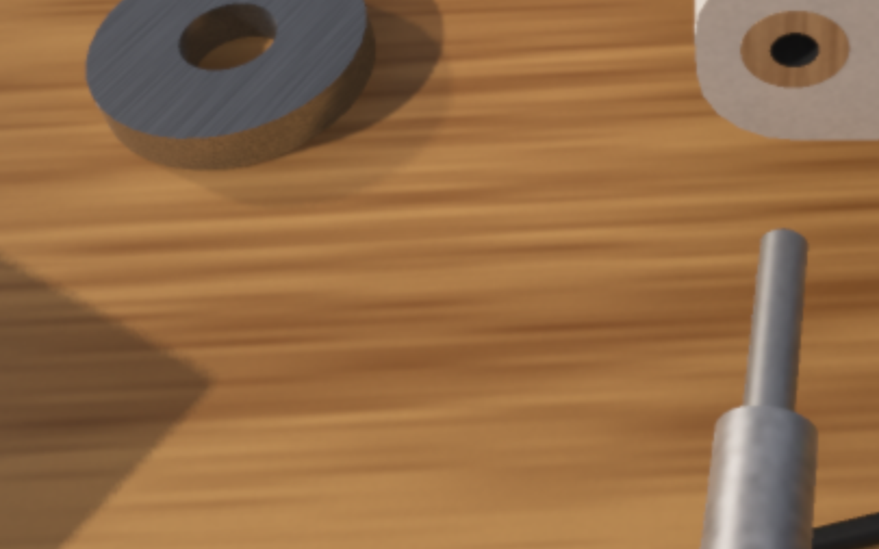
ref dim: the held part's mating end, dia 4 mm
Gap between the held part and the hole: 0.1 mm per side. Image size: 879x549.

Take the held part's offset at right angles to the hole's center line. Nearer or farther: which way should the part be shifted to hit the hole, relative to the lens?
Nearer
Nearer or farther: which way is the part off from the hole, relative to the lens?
Farther
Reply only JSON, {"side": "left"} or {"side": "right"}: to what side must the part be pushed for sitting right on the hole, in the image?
{"side": "right"}
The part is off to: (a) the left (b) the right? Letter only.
a
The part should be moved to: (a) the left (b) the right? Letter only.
b
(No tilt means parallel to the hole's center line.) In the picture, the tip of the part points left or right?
right
